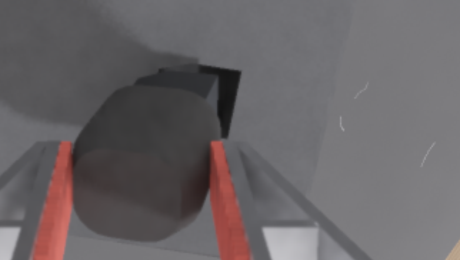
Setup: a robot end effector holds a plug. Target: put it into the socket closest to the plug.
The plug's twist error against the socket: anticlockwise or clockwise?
The twist error is anticlockwise.
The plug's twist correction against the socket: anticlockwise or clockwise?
The twist correction is clockwise.
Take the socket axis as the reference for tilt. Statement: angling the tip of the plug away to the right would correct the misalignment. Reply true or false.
false
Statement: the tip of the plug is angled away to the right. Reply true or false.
true
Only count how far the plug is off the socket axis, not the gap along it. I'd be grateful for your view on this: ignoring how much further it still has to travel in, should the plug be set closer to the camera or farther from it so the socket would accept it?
farther
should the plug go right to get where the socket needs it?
yes
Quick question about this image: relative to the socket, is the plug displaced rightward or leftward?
It's displaced leftward.
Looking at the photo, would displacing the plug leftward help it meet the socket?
No
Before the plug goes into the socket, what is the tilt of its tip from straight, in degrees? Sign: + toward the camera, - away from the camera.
-2°
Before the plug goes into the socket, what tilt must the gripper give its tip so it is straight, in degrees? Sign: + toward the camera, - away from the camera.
+2°
